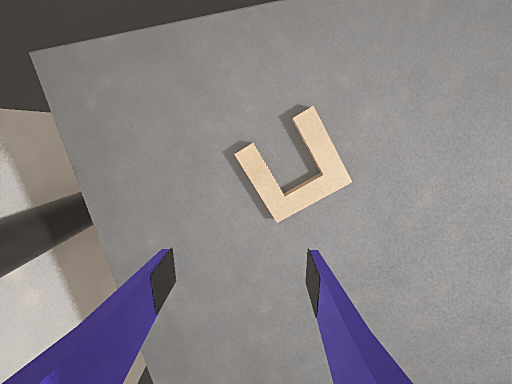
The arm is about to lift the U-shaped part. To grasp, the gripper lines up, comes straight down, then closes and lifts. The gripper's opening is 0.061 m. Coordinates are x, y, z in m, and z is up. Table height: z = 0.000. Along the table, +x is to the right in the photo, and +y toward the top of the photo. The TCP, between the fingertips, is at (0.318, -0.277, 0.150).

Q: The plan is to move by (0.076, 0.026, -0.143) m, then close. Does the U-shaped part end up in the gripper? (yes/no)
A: yes
